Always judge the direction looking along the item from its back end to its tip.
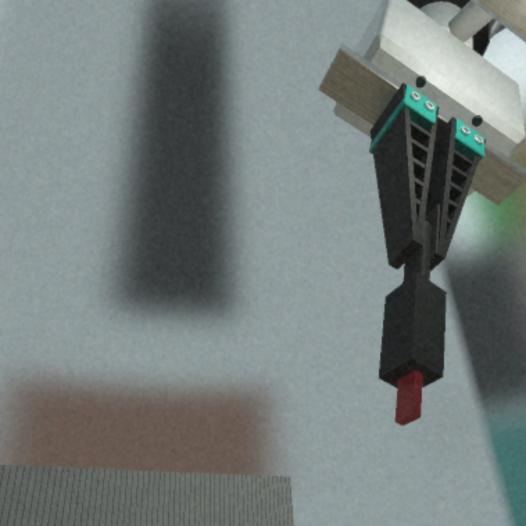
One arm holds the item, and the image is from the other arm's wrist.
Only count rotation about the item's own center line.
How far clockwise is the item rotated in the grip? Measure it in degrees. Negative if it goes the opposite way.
-5
